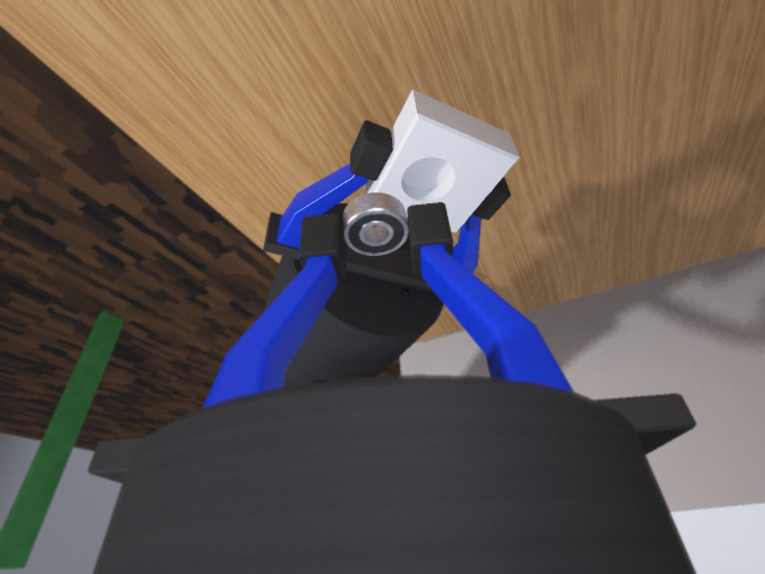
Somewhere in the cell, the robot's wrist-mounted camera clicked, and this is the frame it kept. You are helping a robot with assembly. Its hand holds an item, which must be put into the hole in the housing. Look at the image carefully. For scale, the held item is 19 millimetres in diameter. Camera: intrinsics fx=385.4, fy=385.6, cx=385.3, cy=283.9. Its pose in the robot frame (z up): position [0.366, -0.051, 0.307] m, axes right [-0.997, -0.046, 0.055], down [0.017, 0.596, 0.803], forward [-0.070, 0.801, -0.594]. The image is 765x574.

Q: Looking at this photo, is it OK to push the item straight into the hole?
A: No. Tilt the item's tail end 3 degrees to the left, pivoting on its leading end. Shift the item 0.0189 m to the right and 0.0126 m away from the viewer. Then push it straight in.

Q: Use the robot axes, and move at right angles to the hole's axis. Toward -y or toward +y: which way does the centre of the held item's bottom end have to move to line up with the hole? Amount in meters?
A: +y, 0.0091 m

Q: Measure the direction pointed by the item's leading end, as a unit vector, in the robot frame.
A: [0.04, 0.02, -1.00]

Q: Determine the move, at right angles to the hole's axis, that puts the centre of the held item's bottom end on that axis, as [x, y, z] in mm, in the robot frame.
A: [-20.8, 9.1, 0.1]
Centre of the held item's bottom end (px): [374, 217]
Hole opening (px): [428, 180]
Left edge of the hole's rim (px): [401, 184]
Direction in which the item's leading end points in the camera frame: [-0.09, -0.79, 0.61]
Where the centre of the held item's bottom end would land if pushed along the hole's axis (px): [371, 158]
